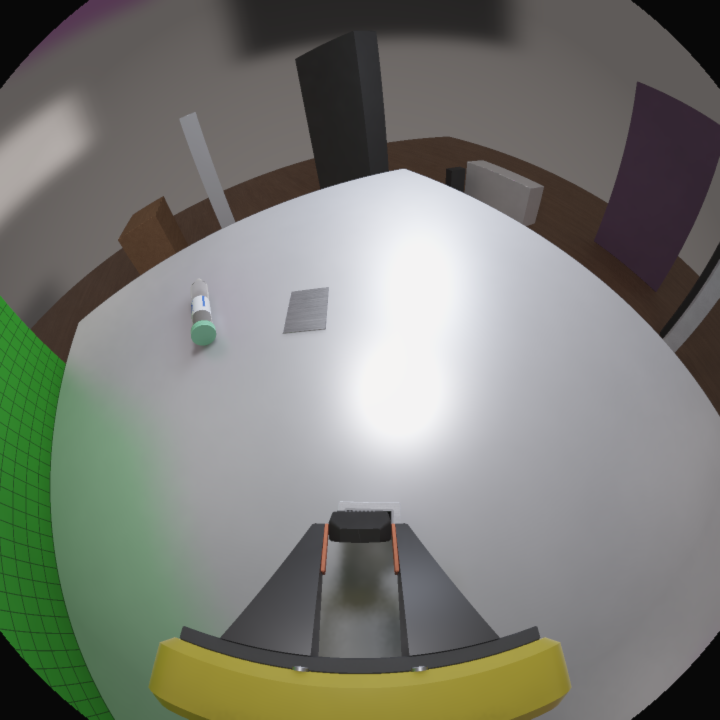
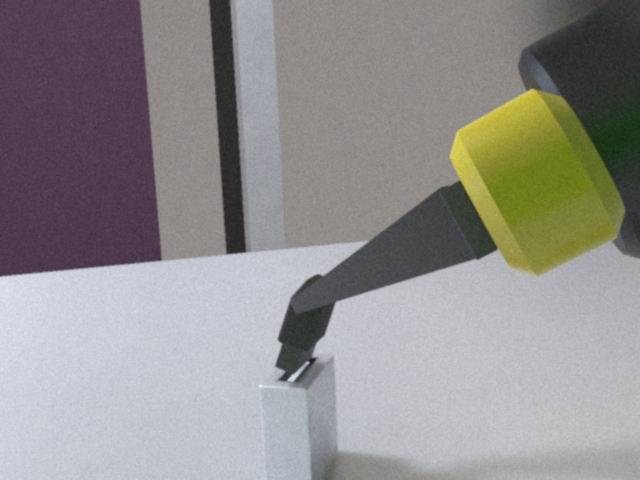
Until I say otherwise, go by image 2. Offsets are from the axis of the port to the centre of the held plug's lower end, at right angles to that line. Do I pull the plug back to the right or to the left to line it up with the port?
right

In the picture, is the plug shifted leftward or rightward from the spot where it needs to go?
It's shifted leftward.

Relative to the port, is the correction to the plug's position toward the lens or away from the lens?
Away from the lens

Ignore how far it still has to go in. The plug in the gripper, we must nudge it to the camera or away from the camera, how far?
Away from the camera, 4 mm.

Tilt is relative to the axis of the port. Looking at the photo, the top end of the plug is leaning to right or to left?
right

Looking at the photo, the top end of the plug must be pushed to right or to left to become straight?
left
